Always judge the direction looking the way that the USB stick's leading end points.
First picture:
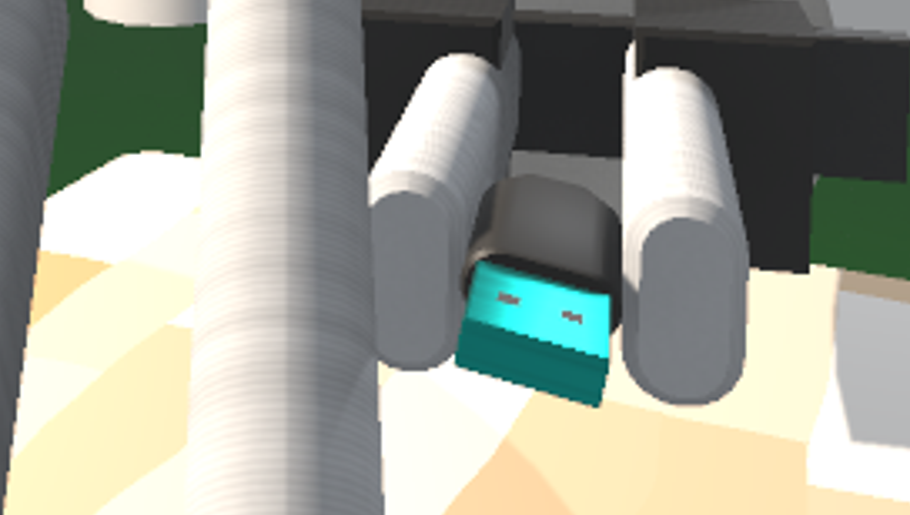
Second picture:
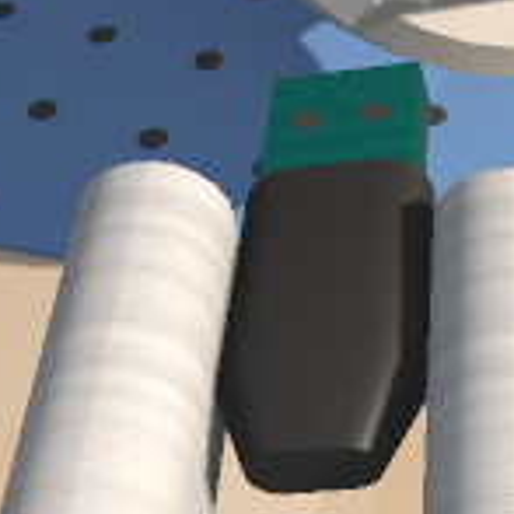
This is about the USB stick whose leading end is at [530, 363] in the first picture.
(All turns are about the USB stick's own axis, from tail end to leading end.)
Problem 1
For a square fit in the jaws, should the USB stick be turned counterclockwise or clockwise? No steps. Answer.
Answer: clockwise
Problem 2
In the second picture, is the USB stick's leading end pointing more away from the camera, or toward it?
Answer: away
